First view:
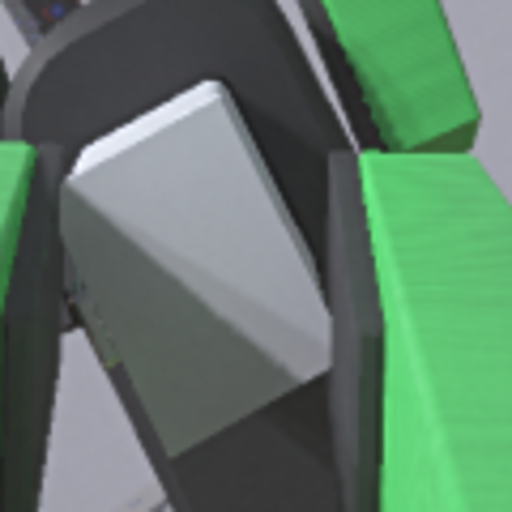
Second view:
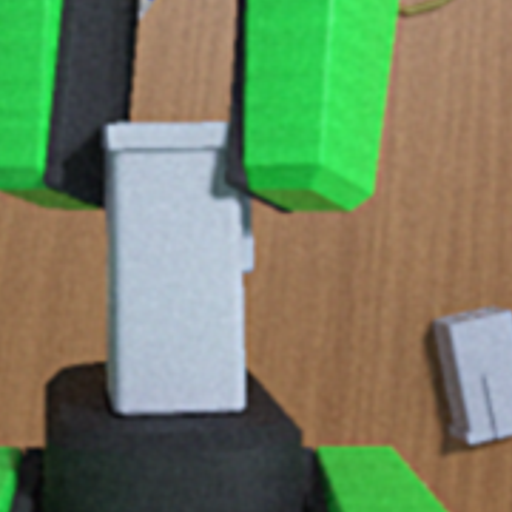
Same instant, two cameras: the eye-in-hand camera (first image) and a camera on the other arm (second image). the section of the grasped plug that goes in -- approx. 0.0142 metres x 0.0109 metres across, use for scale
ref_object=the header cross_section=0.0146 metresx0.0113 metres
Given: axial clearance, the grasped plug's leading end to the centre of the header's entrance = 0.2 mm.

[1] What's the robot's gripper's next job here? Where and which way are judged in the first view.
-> It's lined up and straight, so slide it straight in.
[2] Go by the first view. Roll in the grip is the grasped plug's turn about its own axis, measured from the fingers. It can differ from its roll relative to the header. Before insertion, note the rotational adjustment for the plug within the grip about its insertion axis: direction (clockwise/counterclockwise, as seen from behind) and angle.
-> Clockwise, 29°
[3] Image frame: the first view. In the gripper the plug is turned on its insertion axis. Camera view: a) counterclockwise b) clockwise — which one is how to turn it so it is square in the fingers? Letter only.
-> b
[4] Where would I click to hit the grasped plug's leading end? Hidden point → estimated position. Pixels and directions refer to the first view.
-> (196, 213)
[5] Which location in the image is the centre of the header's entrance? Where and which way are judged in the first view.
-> (198, 212)
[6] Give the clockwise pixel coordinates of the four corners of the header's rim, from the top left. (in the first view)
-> (71, 151), (222, 68), (327, 273), (174, 360)
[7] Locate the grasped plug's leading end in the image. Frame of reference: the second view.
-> (173, 399)
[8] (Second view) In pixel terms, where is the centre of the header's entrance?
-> (171, 401)
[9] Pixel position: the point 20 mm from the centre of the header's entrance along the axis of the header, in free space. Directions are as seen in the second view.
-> (168, 166)
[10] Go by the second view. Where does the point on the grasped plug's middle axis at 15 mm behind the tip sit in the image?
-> (170, 221)
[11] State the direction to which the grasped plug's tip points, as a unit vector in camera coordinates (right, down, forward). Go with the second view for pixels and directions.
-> [0.02, 0.99, -0.15]
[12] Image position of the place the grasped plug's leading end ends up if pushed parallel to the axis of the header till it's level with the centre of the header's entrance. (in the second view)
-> (173, 401)
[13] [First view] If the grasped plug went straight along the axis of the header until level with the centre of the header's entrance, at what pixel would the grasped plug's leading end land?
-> (196, 213)
